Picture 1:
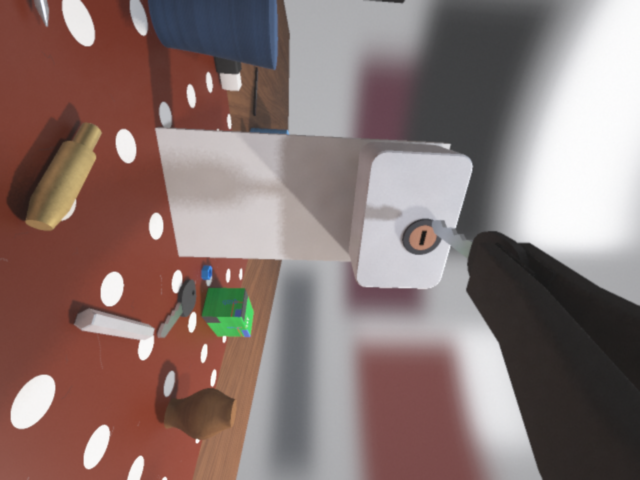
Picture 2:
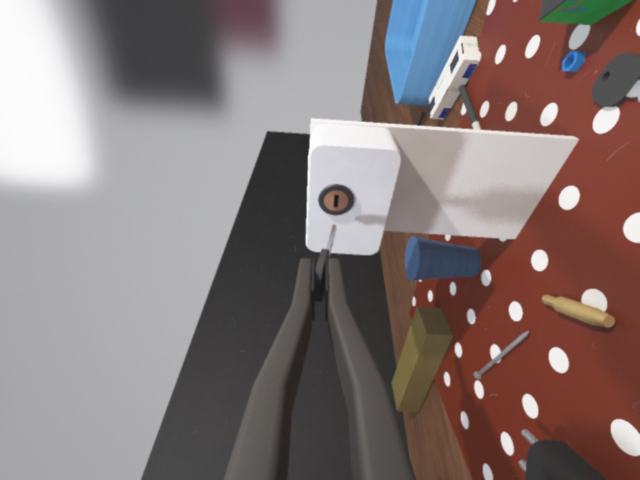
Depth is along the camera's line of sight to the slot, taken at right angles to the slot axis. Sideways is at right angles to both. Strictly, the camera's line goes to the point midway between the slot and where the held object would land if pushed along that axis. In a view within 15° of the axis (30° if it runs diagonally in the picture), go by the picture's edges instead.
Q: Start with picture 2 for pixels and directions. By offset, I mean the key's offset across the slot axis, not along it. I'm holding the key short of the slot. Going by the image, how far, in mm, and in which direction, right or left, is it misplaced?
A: 0.8 mm, left
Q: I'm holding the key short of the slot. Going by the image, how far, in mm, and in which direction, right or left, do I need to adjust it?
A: 0.8 mm, right
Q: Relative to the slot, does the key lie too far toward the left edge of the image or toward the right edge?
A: It lies too far toward the left edge.
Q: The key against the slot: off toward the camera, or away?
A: away
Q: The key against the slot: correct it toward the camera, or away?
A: toward the camera
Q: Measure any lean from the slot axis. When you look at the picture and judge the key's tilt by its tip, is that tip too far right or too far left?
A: The tip is too far right.
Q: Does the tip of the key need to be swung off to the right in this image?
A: No.
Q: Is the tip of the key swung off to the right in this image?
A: Yes.
